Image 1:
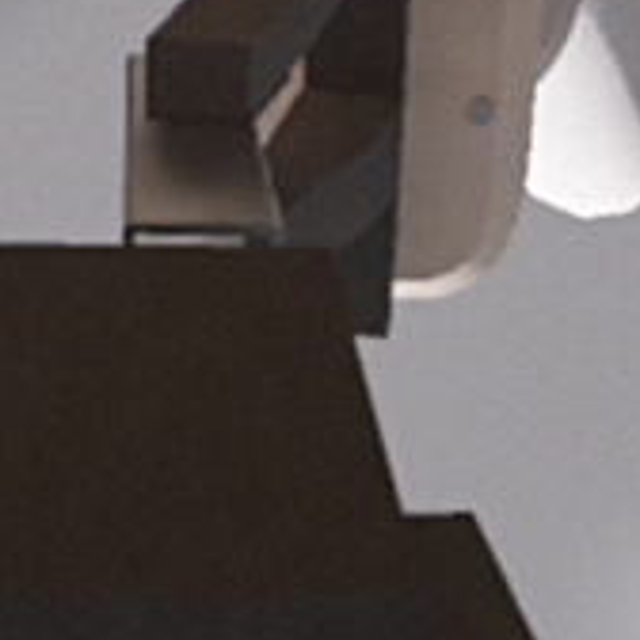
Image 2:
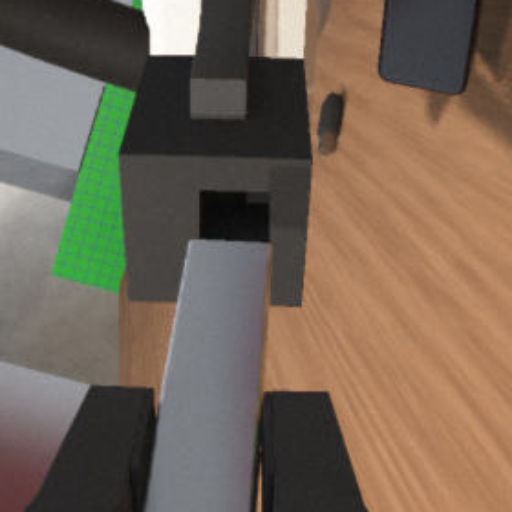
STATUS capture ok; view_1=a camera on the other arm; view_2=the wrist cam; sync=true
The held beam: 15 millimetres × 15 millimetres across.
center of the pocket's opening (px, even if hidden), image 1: (119, 428)
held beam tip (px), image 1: (201, 300)
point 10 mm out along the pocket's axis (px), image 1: (120, 377)
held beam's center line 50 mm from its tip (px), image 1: (187, 161)
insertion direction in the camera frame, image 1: [-0.01, 0.31, -0.95]
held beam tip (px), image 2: (229, 275)
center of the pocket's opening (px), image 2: (235, 221)
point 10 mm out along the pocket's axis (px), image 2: (233, 249)
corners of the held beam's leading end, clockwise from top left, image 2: (188, 239), (272, 243), (269, 309), (189, 305)
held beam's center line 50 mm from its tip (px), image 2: (204, 489)
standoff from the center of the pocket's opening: 29 mm
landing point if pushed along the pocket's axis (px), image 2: (234, 192)
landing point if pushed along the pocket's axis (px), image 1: (212, 431)

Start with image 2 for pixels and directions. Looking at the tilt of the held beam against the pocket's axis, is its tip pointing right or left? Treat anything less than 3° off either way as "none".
none

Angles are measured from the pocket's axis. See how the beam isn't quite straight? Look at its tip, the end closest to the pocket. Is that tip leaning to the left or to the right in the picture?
Right

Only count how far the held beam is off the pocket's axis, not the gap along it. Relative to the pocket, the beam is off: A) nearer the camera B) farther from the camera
A

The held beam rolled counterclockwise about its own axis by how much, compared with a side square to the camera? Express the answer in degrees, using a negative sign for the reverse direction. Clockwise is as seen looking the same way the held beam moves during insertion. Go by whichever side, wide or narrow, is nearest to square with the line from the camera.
5

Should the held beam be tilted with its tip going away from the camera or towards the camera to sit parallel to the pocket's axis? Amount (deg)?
0°

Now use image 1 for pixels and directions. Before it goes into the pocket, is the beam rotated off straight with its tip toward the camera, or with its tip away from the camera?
It's rotated with its tip toward the camera.

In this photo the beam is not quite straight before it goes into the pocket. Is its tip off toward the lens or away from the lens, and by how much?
Toward the lens, 2°
